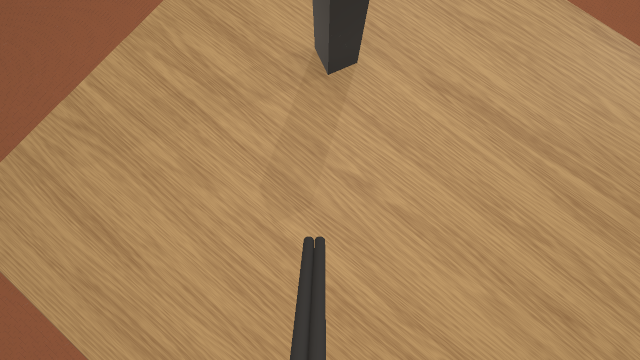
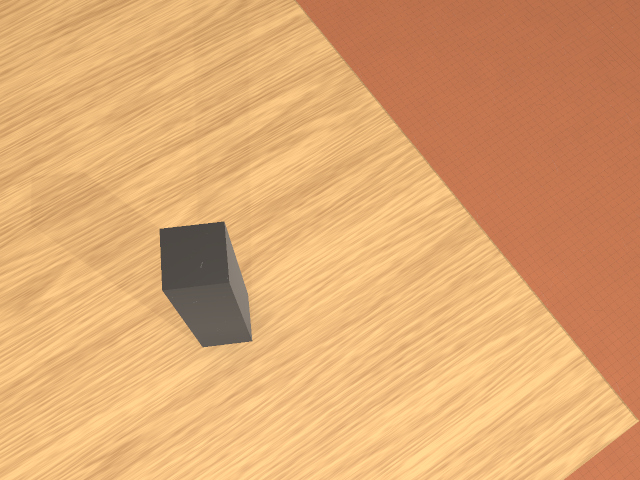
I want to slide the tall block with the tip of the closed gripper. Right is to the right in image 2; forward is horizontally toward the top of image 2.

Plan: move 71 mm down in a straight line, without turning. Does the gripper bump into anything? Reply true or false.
false
